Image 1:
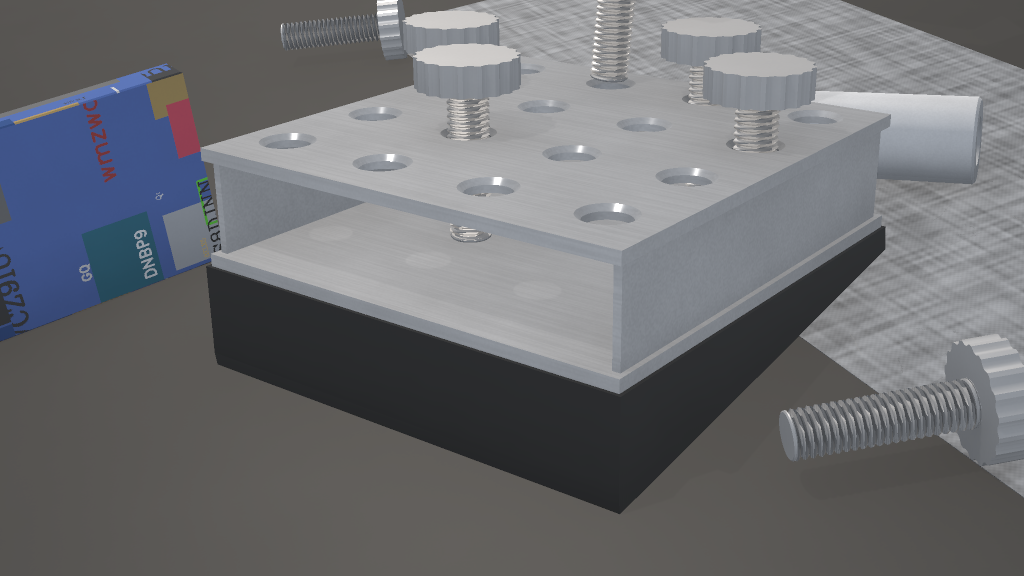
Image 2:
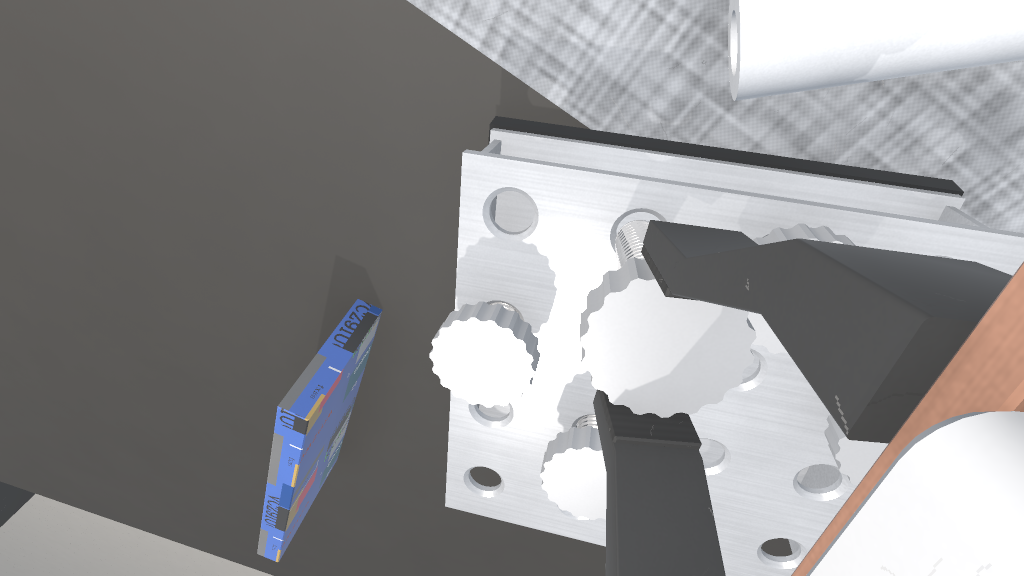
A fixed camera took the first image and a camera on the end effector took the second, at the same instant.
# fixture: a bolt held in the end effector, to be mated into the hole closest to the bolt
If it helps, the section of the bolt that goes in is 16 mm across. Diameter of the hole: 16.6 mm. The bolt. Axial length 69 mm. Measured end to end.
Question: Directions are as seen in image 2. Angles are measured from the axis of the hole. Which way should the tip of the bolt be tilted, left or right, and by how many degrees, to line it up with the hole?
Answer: Right, 5 degrees
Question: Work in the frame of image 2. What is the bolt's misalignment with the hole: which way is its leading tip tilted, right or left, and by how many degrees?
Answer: Left, 5 degrees
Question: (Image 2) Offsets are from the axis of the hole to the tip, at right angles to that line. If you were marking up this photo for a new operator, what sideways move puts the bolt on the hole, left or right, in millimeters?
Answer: Right, 1 mm
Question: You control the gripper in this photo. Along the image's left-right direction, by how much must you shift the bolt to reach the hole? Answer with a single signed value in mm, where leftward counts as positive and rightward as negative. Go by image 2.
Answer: -1 mm
